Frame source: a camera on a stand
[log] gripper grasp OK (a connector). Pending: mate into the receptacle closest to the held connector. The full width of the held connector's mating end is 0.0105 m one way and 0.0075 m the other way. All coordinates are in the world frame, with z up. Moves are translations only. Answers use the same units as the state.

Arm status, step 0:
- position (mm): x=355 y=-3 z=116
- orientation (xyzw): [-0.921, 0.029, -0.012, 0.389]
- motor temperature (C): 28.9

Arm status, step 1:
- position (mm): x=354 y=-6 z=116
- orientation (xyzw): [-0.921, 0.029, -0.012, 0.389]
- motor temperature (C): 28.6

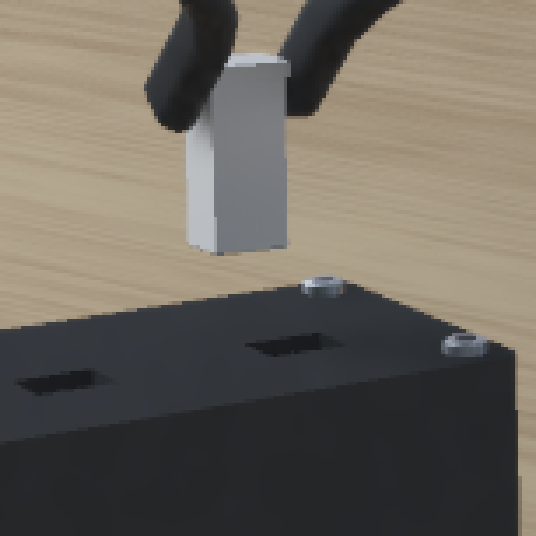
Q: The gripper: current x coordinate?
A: 354
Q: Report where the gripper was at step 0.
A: x=355 y=-3 z=116
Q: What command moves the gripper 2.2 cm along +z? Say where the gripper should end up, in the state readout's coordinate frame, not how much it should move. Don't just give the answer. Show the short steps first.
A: Now at x=354 y=-6 z=116
Move by x=0 y=0 z=22
x: 354 + 0 = 354
y: -6 + 0 = -6
z: 116 + 22 = 138
Answer: x=354 y=-6 z=138
